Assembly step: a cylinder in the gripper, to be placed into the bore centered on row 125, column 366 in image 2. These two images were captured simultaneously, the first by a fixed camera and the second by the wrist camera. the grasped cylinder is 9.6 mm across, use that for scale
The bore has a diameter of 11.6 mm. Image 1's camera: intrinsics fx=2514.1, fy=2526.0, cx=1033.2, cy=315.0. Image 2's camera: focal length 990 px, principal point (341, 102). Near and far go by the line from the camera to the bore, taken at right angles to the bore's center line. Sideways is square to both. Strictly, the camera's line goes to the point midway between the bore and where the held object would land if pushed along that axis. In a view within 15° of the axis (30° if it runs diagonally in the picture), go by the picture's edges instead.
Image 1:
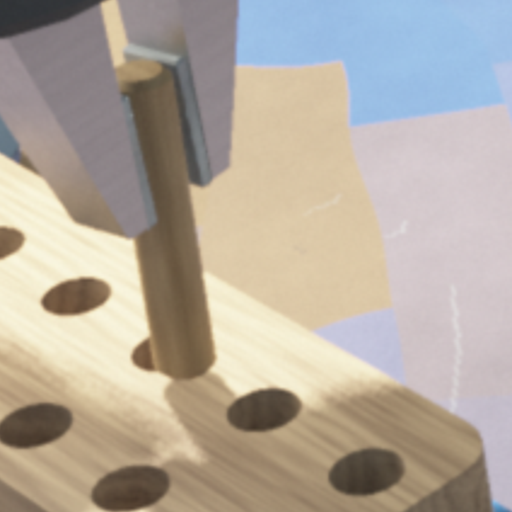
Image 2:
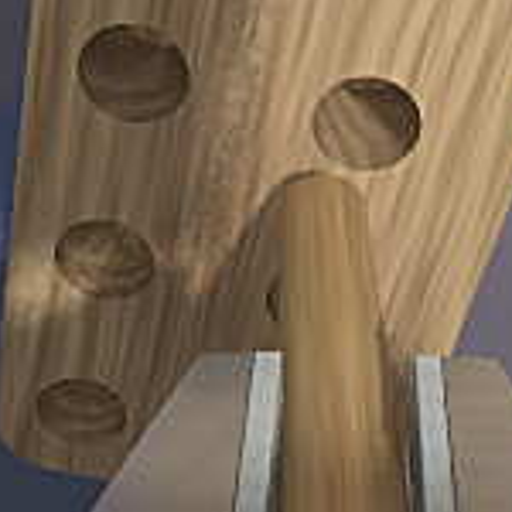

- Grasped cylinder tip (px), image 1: (186, 368)
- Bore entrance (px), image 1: (167, 351)
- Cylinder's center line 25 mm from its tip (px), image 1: (164, 231)
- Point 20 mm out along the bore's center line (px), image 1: (142, 248)
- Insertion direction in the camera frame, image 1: [0.00, 0.81, 0.58]
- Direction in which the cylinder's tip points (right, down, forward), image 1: [-0.04, 0.85, 0.52]
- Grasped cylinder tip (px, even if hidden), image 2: (321, 205)
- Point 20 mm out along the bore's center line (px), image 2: (367, 238)
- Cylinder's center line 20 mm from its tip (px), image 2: (330, 331)
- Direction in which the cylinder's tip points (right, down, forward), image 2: [-0.06, -0.48, 0.87]
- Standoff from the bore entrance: 2.5 mm
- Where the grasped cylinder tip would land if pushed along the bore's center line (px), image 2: (322, 191)
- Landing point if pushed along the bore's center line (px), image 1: (189, 380)
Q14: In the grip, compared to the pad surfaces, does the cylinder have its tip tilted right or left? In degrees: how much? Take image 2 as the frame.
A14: 4° left
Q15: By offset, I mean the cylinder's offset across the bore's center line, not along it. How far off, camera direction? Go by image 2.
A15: 8.7 mm too far from the camera.
